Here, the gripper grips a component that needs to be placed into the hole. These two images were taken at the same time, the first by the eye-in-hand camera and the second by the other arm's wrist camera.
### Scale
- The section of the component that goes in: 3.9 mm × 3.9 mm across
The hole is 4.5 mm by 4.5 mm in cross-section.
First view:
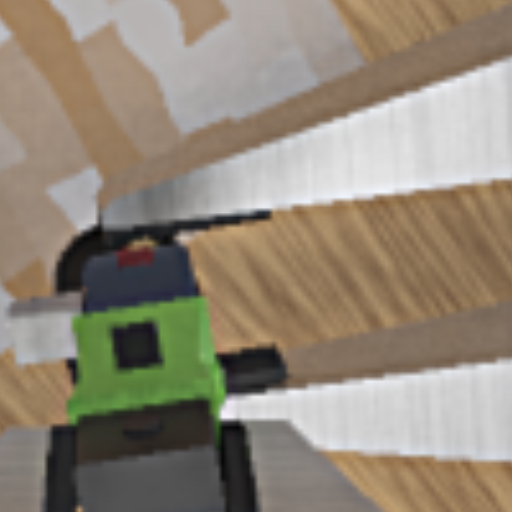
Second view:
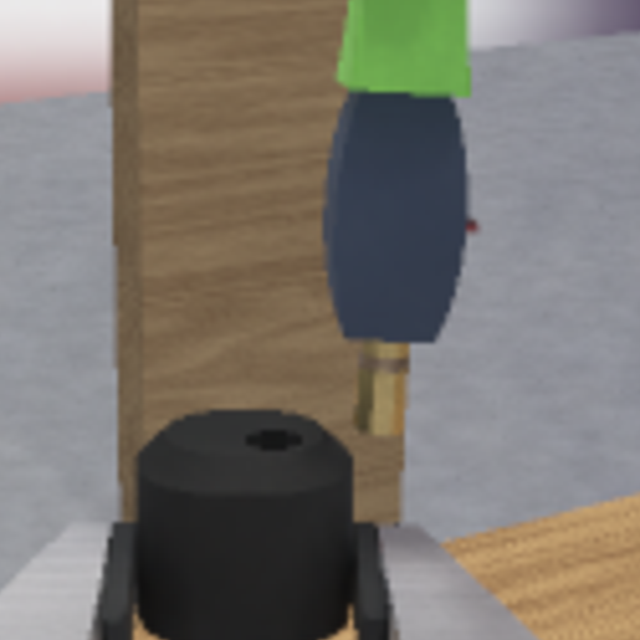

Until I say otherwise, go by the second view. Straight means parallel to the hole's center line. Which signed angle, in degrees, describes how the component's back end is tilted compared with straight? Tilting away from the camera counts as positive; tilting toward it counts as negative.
+6°

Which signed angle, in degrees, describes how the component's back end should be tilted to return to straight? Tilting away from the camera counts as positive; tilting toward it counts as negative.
-6°

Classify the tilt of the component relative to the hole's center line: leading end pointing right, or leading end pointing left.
left

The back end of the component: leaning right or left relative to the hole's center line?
right

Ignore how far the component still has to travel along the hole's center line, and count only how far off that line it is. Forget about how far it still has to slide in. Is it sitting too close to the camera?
No

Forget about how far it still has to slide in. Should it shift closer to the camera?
Yes
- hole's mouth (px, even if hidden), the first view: [156, 326]
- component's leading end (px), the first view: [143, 256]
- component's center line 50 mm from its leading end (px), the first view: [148, 452]
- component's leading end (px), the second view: [378, 429]
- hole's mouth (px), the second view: [274, 439]
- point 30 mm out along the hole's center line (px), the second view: [275, 69]
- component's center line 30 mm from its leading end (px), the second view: [403, 56]
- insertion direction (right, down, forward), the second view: [0.01, 0.96, 0.28]
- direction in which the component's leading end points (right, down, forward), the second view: [-0.05, 0.98, 0.19]
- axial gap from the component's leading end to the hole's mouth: 0.7 mm
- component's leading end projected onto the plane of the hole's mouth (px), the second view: [378, 437]
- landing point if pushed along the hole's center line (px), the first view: [142, 254]

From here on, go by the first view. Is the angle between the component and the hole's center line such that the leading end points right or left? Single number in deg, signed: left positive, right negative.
-5

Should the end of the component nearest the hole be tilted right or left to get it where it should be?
left
